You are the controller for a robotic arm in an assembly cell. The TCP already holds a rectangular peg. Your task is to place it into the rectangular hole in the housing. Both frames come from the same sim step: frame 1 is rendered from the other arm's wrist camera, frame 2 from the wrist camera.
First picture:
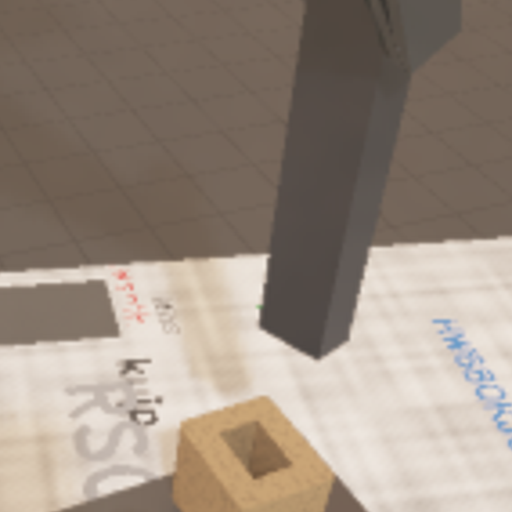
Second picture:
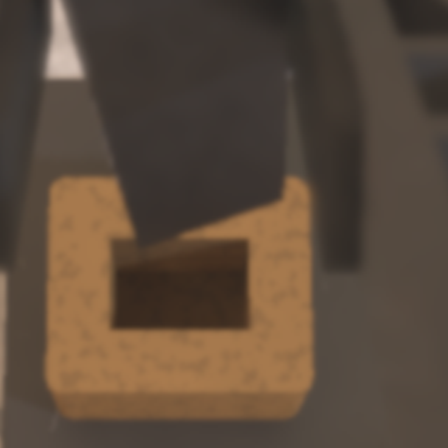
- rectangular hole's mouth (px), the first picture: [255, 448]
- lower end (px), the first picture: [302, 337]
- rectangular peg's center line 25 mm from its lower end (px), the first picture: [328, 199]
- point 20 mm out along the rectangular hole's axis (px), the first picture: [271, 367]
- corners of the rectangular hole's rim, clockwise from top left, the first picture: [217, 432], [257, 420], [294, 465], [253, 479]
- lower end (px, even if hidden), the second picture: [195, 180]
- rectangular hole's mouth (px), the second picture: [179, 283]
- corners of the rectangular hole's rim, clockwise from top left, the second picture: [109, 237], [249, 237], [250, 330], [109, 330]
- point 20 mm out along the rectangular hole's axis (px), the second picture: [180, 243]
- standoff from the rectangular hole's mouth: 26.3 mm
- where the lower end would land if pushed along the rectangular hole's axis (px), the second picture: [192, 240]
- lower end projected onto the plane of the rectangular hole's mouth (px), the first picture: [277, 447]

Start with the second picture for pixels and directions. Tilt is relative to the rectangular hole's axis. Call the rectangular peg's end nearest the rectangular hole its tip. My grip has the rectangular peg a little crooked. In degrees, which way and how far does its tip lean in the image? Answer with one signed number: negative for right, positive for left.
-2.6°

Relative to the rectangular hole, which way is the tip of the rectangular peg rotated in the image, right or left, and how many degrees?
Right, 2.6 degrees

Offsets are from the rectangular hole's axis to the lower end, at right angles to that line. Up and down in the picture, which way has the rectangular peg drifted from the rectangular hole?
Up

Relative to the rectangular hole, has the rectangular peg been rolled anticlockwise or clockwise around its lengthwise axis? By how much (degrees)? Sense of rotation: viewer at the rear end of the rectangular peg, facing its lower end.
18.7° anticlockwise

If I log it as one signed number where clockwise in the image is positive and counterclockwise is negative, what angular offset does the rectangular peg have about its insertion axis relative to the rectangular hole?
-18.7°

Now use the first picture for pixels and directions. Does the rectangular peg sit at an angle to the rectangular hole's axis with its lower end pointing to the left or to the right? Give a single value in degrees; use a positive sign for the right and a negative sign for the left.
+1.5
